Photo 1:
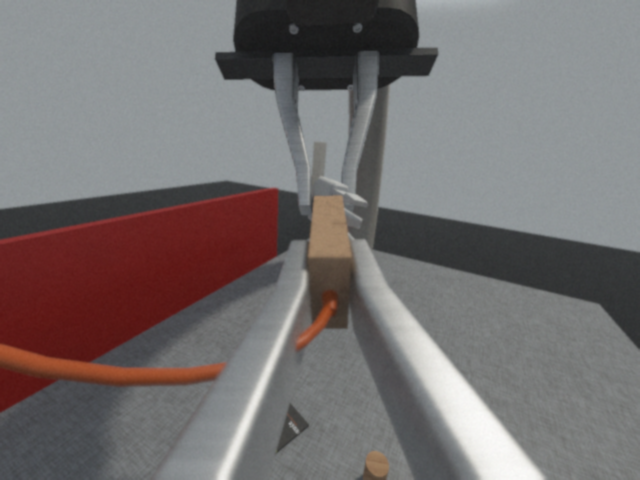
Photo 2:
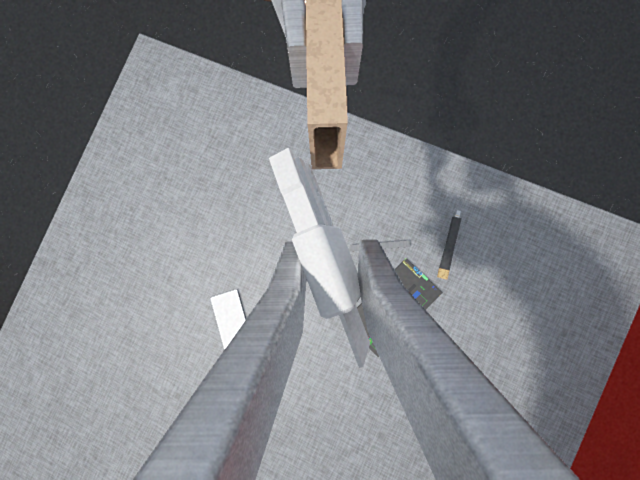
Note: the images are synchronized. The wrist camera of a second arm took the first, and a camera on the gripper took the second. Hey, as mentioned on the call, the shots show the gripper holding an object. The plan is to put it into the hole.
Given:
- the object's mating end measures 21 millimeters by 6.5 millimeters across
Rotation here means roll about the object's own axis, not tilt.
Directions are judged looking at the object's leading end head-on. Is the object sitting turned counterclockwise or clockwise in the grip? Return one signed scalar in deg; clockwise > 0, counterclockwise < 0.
17
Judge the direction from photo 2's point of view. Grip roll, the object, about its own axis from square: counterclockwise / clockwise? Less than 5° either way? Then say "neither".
counterclockwise
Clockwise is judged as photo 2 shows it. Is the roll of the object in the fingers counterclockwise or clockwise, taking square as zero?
counterclockwise
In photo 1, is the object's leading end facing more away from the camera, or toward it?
toward
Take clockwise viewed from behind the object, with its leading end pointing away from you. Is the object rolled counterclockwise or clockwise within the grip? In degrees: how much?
counterclockwise, 17°
